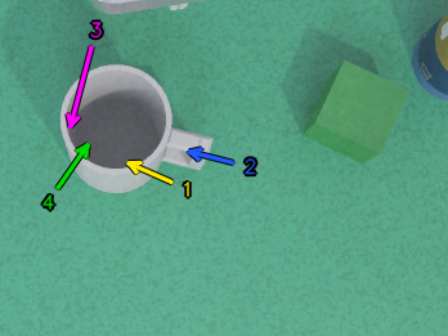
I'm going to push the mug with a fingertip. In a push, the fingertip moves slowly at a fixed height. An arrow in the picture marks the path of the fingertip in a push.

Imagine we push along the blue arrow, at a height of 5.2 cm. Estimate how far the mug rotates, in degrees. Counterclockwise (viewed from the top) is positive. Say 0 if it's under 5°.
0
